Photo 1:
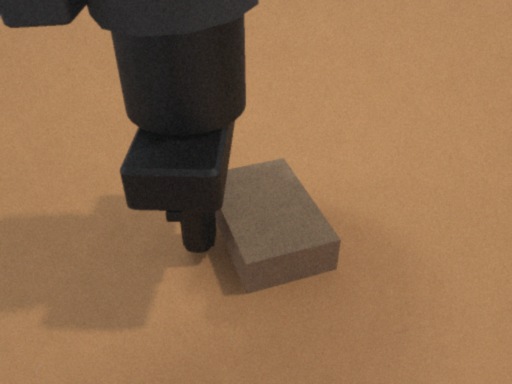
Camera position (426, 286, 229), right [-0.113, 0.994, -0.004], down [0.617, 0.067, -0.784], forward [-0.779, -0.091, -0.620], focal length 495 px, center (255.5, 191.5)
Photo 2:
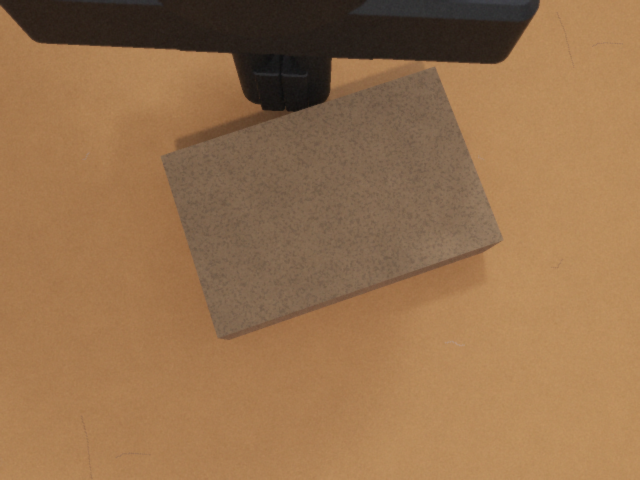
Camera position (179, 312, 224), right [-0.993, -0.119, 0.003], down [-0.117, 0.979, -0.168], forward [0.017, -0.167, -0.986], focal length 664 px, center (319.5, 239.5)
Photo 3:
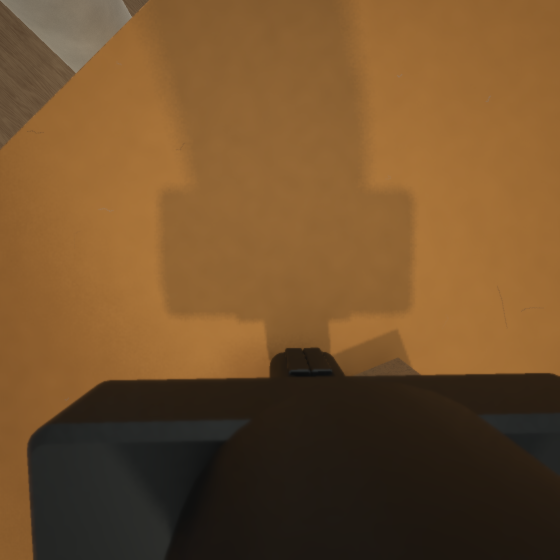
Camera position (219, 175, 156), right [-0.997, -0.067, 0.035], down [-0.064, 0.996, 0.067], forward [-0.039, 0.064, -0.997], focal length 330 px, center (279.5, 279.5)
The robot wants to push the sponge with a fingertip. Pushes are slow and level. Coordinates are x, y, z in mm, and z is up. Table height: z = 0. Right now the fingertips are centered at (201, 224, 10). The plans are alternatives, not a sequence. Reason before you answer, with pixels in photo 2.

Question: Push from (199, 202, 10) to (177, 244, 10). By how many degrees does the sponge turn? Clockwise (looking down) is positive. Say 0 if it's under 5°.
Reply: Center of mass: (329, 206)
Path: (299, 24) to (348, 148)
Looking along the push, its line passes 13 mm left of the center of mass.
Pushing on the left turns it clockwise.
Answer: 17

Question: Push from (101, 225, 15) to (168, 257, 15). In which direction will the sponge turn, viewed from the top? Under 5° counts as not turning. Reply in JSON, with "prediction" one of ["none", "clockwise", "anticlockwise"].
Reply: Center of mass: (329, 206)
Path: (587, 114) to (373, 186)
Looking along the push, its line passes 1 mm right of the center of mass.
That leaves almost no lever to turn it.
Answer: {"prediction": "none"}

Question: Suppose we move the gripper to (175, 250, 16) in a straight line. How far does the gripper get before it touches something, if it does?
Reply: Path of the gripper's tip: (286, 84) to (356, 160)
Height above the table: 10 mm to 16 mm
After 6 mm, a finger hits the sponge at (316, 106).
Answer: About 6 mm
